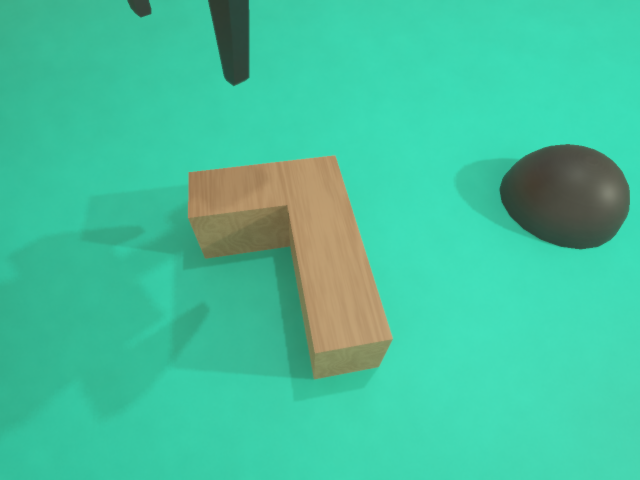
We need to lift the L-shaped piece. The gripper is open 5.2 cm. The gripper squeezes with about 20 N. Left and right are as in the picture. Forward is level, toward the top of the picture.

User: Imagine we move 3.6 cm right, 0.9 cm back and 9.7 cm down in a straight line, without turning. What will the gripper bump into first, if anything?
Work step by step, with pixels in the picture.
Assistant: Path of the gripper's tip: (185, 44) to (299, 238)
Height above the table: 10.6 cm to 1.0 cm
After 7.6 cm, a finger hits the L-shaped piece at (242, 176).
Answer: The L-shaped piece
